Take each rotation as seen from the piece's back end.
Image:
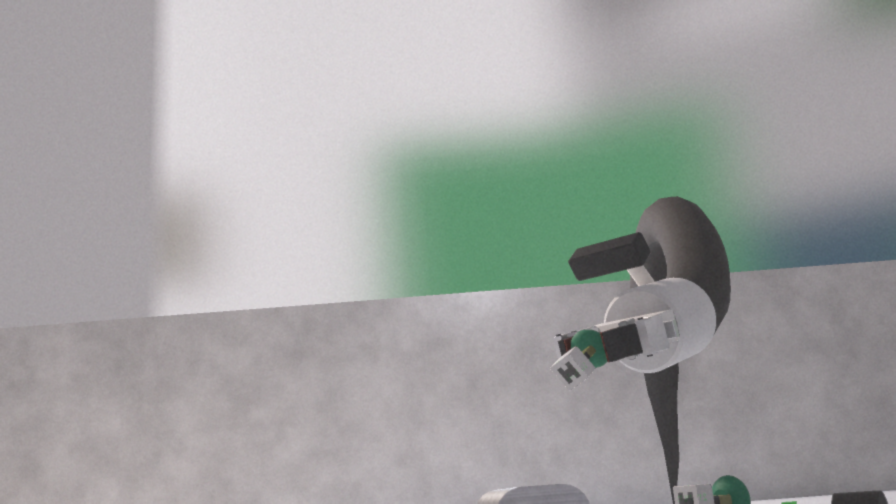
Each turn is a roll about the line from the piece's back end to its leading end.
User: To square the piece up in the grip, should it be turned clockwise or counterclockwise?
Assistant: counterclockwise

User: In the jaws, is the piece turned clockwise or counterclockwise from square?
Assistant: clockwise
